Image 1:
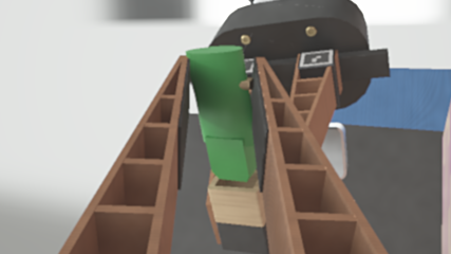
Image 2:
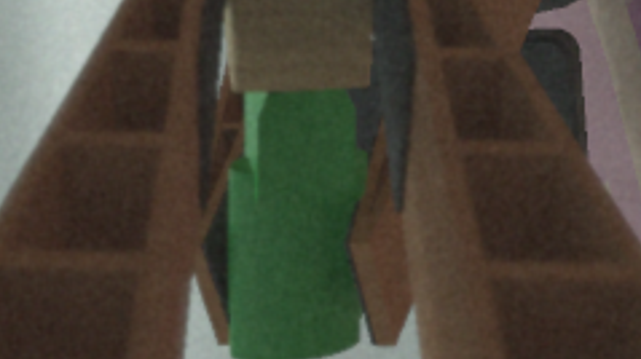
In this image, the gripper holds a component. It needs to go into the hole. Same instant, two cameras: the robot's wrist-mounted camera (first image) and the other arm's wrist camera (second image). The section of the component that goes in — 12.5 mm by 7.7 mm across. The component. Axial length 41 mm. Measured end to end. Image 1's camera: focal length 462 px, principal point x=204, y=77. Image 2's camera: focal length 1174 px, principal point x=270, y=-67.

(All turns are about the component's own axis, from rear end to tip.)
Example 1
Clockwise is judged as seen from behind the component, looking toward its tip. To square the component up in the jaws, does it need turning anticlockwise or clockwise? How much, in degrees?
anticlockwise, 28°
